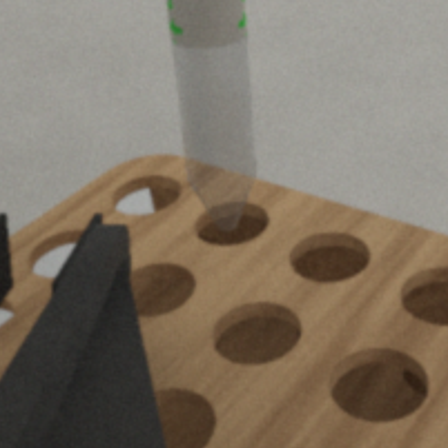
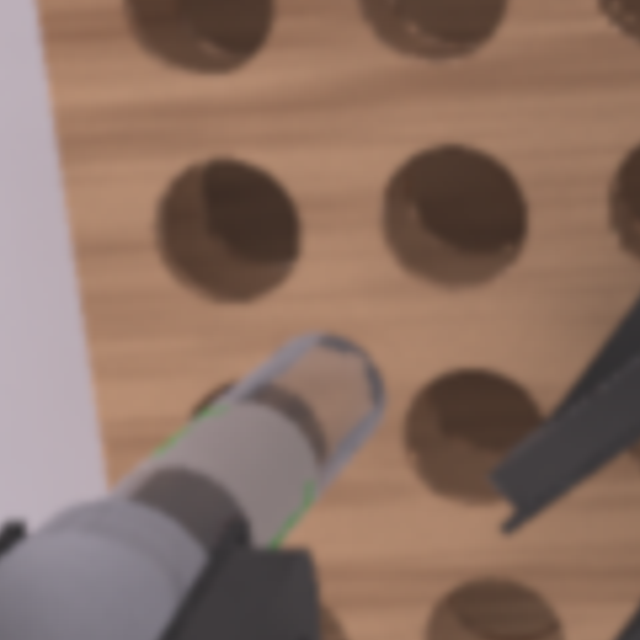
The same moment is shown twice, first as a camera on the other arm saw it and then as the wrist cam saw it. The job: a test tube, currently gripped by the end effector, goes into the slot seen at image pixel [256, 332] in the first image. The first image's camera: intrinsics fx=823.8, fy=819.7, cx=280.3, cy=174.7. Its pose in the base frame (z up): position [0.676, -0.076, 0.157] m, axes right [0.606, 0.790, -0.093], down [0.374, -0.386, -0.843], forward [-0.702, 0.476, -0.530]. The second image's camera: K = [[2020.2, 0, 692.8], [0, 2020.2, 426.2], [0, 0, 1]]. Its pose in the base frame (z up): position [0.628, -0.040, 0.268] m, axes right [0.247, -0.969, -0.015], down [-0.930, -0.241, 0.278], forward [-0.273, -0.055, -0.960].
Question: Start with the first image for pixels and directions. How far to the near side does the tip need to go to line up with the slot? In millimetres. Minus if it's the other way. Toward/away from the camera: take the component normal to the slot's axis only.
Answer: 15.9
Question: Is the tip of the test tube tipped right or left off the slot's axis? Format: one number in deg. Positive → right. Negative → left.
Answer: -3
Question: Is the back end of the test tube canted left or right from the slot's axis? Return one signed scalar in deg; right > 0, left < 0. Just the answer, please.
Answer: 3
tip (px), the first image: (227, 226)
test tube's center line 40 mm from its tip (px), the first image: (207, 15)
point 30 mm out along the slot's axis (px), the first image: (235, 188)
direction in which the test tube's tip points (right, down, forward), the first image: [0.05, 0.87, 0.49]
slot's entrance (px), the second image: (454, 219)
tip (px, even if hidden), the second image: (351, 367)
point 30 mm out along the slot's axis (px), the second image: (411, 278)
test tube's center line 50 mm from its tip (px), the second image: (196, 521)
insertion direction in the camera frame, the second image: [0.01, -0.28, 0.96]
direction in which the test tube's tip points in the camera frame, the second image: [0.08, -0.27, 0.96]
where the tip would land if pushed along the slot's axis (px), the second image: (370, 339)
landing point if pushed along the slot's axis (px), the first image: (235, 277)
